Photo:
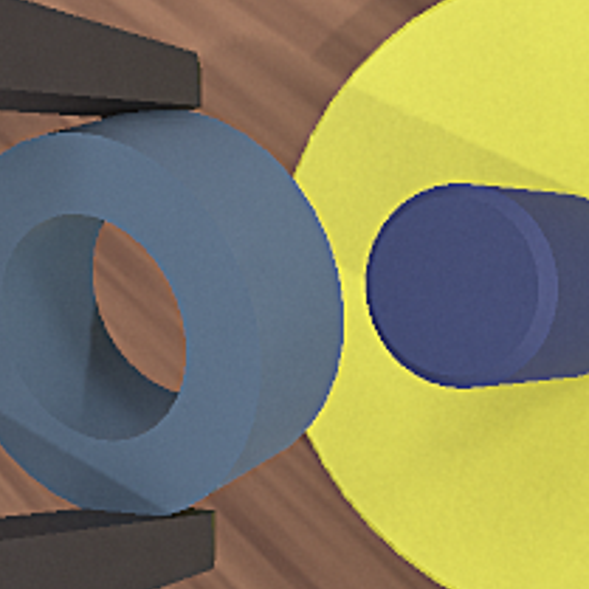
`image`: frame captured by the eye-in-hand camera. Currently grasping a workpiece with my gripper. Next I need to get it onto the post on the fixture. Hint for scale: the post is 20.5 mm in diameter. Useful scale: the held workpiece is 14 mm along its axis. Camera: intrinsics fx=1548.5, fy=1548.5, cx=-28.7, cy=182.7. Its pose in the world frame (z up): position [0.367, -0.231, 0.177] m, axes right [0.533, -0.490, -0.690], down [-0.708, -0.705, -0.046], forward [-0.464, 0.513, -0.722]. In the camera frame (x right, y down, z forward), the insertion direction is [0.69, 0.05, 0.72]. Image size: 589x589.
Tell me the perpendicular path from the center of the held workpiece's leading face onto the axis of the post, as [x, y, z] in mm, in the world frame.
[12.7, -11.0, 0.0]
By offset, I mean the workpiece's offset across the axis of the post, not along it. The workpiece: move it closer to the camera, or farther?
Closer
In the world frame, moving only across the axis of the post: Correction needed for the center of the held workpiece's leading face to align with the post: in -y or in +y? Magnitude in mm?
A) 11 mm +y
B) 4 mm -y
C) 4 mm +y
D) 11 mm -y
D
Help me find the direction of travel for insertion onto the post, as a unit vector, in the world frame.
[0.00, 0.00, -1.00]
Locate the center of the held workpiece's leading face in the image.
(178, 290)
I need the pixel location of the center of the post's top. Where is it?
(451, 285)
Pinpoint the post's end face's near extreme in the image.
(538, 285)
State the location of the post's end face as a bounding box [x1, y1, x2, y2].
[370, 196, 538, 375]
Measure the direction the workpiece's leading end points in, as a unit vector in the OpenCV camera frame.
[0.67, -0.19, 0.72]
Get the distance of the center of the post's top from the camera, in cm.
16.1 cm
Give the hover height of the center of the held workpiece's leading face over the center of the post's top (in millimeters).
22 mm
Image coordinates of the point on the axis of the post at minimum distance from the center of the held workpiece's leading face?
(333, 286)
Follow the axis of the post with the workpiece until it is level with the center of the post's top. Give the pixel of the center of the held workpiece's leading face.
(303, 289)
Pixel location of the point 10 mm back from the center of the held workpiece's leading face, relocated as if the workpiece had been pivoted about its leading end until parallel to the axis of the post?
(114, 290)
